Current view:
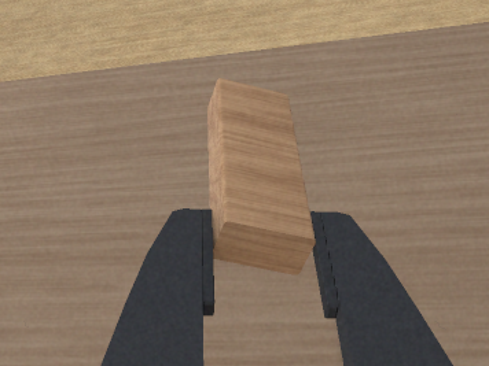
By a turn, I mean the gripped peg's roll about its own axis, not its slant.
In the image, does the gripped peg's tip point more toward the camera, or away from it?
away

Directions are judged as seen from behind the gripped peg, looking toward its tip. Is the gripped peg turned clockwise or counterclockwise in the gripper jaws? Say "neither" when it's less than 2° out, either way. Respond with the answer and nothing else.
clockwise
